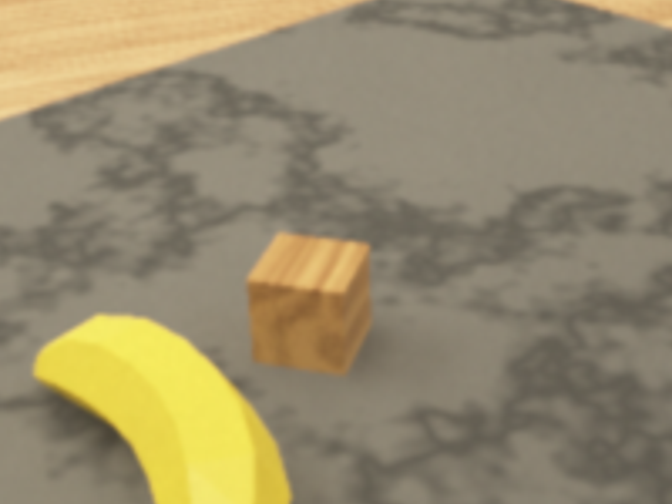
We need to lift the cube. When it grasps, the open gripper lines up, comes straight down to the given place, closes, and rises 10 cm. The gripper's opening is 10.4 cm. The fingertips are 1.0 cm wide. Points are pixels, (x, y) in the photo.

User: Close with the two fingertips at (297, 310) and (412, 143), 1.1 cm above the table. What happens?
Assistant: A finger hits the cube on the way in.
